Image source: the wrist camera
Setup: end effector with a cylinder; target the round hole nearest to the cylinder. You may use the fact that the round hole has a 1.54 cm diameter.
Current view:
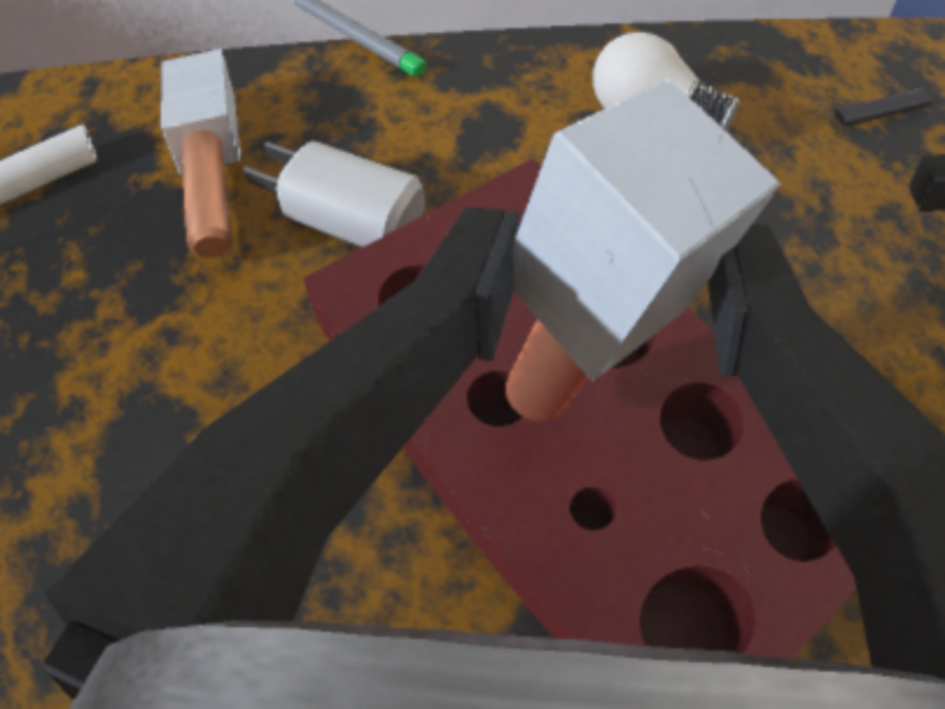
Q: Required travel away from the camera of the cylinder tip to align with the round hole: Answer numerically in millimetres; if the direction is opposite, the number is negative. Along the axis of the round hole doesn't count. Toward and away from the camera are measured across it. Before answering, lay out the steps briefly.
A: Tip at (536, 394), round hole at (498, 398)
Gap along the axis ≈ 12.3 mm
Pushed straight in, it lands at (533, 415)
Its miss has a component of 13.7 px towards the camera
Scale that way ≈ 3.69 px/mm
Offset = 13.7 / 3.69 = 3.7 mm
So: 3.7

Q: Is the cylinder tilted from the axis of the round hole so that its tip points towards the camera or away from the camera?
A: away

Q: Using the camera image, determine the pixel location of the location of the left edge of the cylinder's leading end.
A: (513, 390)
